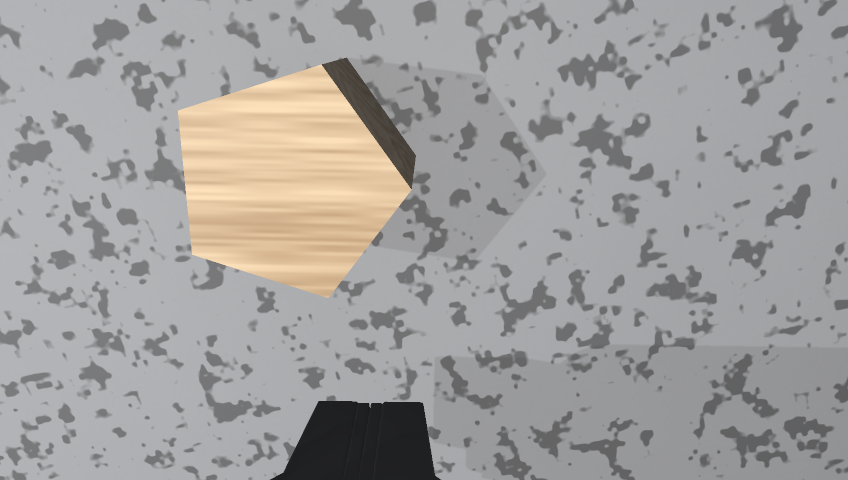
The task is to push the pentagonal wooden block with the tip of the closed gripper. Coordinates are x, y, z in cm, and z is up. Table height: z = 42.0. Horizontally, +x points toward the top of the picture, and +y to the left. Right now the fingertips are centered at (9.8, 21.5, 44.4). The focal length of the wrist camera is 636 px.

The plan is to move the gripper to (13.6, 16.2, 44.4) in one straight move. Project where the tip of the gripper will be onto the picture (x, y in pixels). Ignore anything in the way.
(686, 262)

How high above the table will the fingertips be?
2.4 cm

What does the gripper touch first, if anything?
Nothing

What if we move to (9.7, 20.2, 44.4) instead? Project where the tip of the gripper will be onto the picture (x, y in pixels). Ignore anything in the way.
(439, 460)

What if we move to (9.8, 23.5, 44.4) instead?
(258, 452)

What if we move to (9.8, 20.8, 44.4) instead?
(406, 452)
